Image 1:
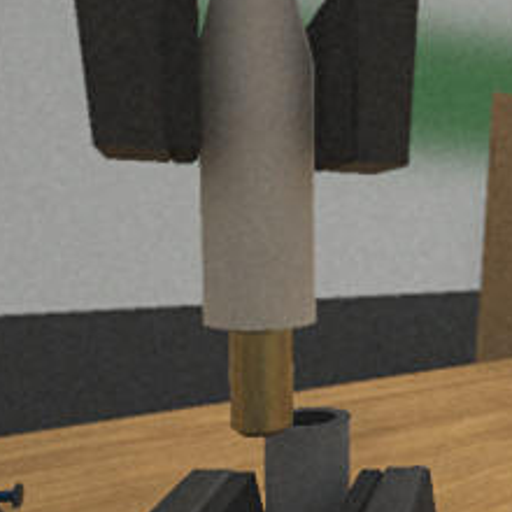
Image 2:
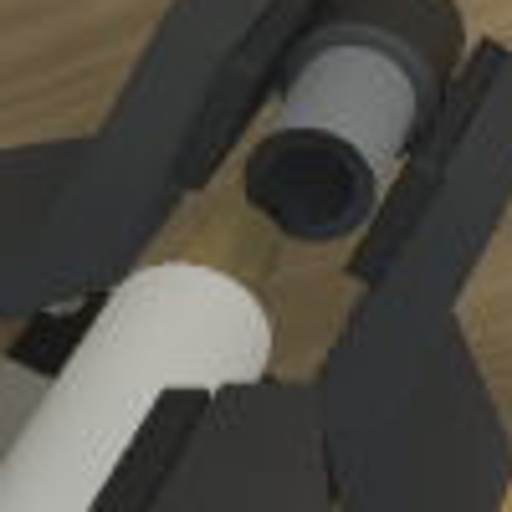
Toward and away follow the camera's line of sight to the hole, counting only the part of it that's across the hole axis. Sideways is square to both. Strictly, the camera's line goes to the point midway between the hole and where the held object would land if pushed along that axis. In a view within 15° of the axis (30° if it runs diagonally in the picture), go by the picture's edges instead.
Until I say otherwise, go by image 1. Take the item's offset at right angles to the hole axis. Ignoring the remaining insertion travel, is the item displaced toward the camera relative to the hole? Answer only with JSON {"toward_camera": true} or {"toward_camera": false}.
{"toward_camera": true}
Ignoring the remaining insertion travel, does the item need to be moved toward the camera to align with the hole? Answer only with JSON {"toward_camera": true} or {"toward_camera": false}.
{"toward_camera": false}
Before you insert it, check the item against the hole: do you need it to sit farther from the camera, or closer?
Farther
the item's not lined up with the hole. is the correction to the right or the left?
to the right
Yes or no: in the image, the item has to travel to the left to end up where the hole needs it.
No
